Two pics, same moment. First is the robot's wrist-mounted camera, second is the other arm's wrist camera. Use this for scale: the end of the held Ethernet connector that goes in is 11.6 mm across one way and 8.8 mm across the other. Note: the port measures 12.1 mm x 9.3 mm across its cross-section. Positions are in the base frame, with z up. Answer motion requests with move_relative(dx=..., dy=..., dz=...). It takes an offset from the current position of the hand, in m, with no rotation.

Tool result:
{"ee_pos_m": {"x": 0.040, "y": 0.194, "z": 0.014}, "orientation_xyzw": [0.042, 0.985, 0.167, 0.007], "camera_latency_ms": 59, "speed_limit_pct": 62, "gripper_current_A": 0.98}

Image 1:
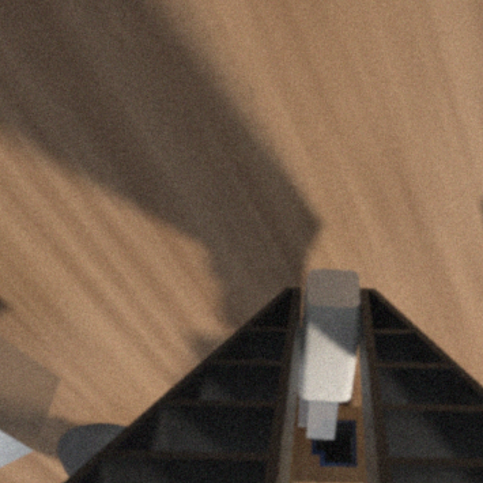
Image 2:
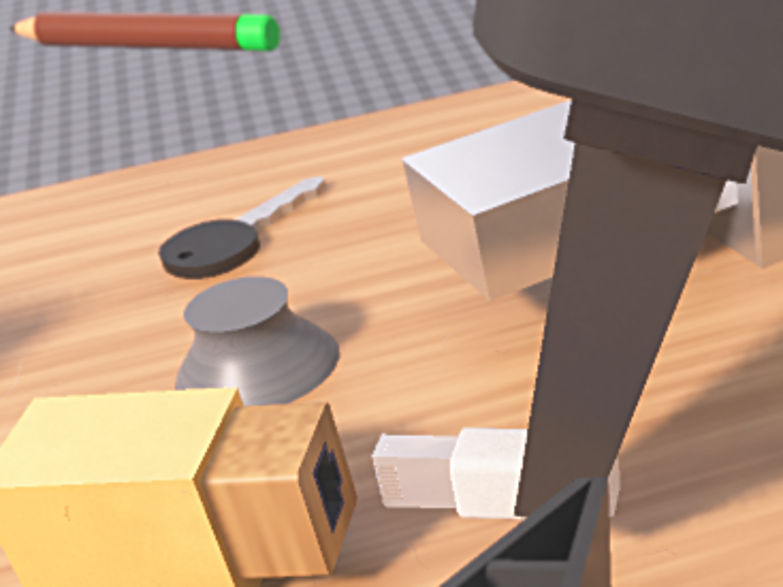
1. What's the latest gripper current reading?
0.98 A
